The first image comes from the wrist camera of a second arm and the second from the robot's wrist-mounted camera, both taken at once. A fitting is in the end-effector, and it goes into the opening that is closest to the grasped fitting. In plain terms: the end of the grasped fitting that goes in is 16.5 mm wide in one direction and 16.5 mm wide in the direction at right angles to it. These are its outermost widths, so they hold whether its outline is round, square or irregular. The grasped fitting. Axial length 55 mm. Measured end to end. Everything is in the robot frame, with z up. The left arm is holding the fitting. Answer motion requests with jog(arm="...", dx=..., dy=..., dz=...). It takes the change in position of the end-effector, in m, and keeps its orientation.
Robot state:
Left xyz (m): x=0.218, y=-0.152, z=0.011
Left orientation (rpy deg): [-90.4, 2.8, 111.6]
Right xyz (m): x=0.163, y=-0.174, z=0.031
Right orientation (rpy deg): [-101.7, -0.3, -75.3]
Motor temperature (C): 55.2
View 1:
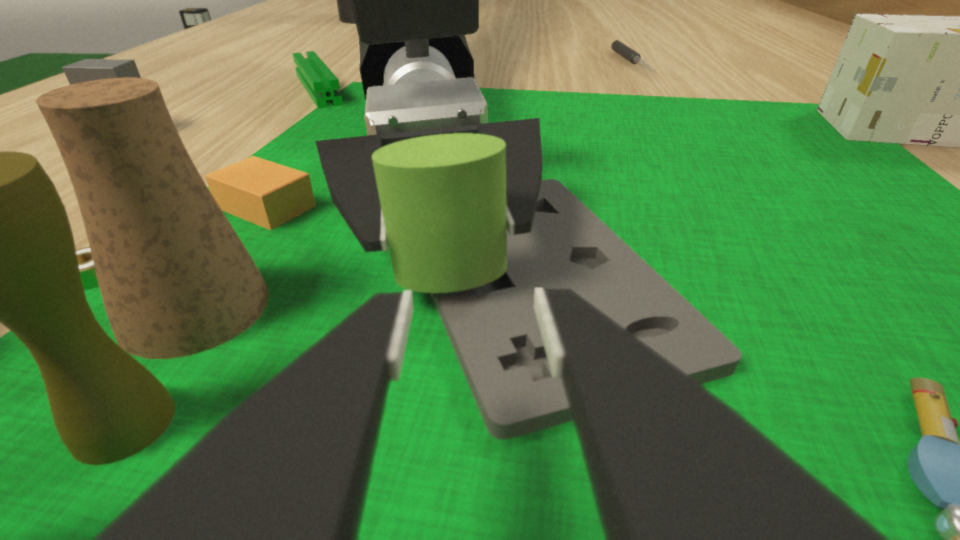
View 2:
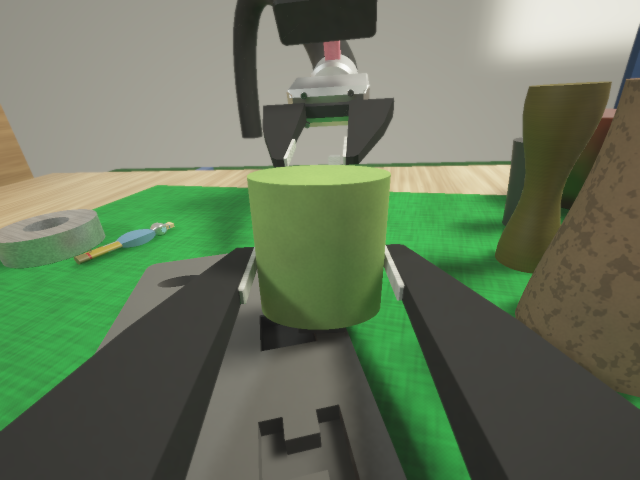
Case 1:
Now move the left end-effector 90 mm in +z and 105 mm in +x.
jog(arm="left", dx=0.105, dy=0.000, dz=0.090)
